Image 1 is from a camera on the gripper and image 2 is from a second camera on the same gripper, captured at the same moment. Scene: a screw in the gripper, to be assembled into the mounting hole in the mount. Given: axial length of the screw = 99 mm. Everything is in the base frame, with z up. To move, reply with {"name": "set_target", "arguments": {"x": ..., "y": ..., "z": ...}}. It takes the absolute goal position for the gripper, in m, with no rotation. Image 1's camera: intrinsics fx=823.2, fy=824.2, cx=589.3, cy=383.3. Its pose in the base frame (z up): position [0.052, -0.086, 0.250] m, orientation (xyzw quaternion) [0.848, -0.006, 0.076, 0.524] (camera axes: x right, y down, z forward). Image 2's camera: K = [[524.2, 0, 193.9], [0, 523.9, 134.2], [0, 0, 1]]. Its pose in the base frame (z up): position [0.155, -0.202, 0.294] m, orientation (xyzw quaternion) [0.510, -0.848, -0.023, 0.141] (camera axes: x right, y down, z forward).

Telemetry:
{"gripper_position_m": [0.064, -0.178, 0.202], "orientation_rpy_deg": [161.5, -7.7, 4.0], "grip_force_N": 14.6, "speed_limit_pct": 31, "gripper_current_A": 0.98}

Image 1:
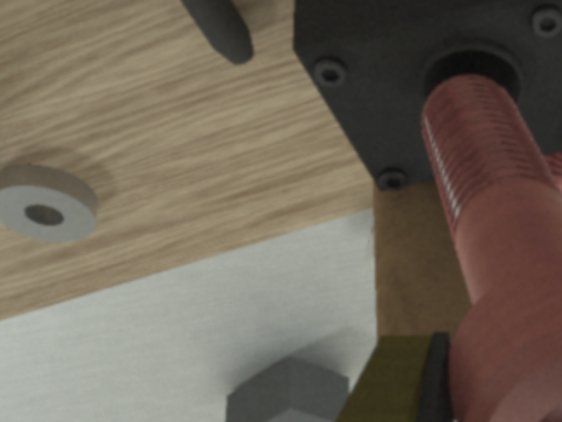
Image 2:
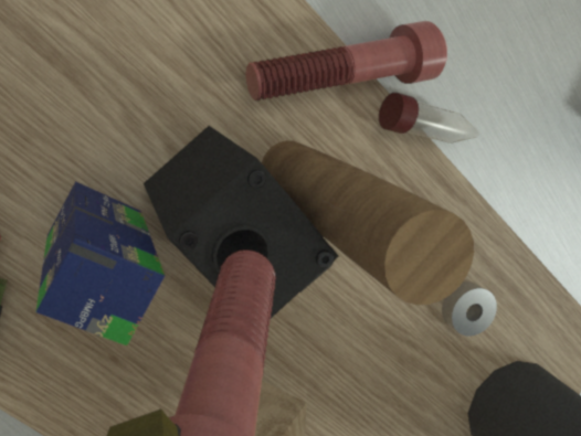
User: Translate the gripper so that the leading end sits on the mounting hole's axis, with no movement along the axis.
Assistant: {"name": "set_target", "arguments": {"x": 0.065, "y": -0.180, "z": 0.202}}
